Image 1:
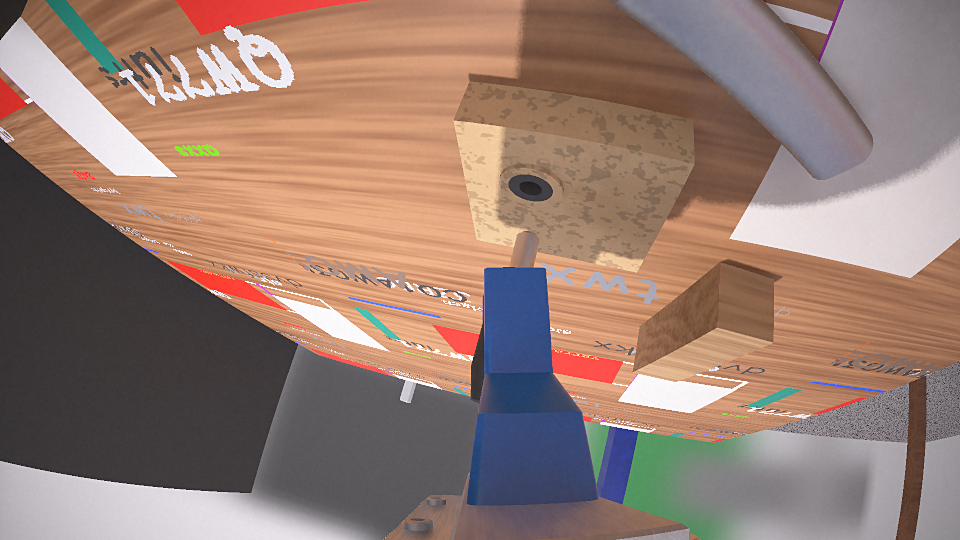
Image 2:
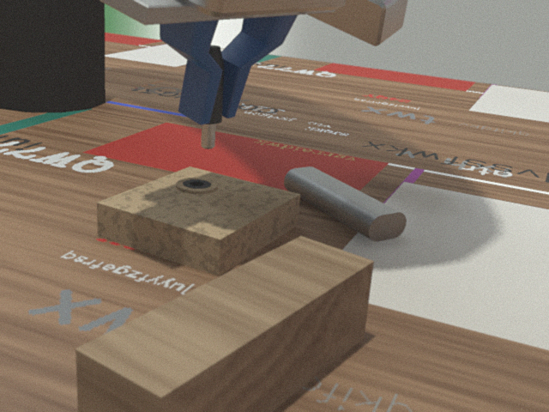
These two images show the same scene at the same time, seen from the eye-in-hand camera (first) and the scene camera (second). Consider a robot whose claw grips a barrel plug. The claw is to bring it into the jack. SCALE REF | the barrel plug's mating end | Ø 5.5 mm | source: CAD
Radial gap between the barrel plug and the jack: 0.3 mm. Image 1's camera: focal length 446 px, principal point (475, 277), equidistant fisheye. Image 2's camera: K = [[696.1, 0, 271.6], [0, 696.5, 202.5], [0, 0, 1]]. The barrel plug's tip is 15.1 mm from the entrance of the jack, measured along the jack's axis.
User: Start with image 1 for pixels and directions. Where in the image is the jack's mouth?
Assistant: (530, 188)

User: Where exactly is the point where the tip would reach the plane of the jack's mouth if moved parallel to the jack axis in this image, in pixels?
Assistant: (541, 183)

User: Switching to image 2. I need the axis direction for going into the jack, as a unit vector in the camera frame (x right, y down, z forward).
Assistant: [-0.07, 0.94, 0.35]

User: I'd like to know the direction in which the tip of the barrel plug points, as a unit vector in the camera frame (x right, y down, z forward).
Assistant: [-0.07, 0.94, 0.35]

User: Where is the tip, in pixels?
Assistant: (207, 147)

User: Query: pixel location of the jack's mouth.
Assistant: (197, 184)

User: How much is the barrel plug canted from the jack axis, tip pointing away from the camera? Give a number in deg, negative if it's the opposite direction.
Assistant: 0

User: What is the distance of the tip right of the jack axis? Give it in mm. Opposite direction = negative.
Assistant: +3.8

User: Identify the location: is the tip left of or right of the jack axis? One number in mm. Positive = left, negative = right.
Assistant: -3.8

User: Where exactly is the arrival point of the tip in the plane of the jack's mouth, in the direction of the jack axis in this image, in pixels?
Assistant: (206, 183)

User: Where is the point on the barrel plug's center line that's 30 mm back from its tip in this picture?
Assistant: (210, 72)

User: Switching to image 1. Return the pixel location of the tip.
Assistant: (528, 235)

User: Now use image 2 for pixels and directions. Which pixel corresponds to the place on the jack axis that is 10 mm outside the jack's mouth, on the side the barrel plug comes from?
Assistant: (197, 160)

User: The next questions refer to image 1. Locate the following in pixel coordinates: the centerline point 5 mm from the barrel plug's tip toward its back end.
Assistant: (524, 253)

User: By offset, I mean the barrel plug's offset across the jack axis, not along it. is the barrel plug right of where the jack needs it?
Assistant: yes

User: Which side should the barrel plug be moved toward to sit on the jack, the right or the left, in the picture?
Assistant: left
